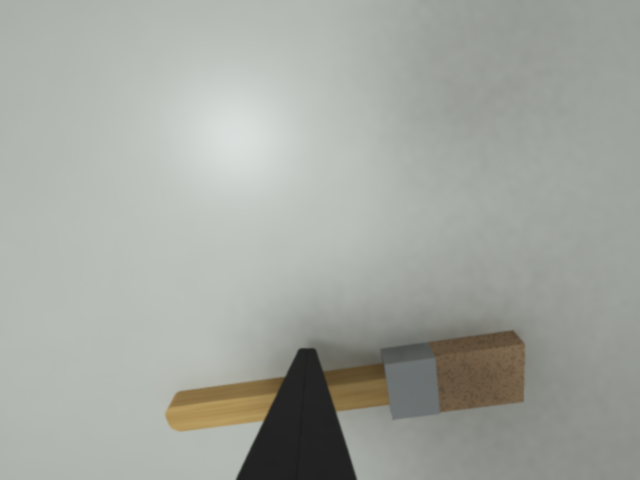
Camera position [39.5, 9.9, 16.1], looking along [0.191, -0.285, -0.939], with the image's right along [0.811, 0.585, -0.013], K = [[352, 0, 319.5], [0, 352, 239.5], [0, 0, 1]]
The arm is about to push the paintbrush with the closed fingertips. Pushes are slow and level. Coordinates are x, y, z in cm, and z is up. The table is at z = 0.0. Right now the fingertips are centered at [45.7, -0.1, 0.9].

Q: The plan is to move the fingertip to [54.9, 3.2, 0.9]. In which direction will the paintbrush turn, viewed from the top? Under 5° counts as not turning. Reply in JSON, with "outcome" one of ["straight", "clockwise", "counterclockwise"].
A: {"outcome": "clockwise"}
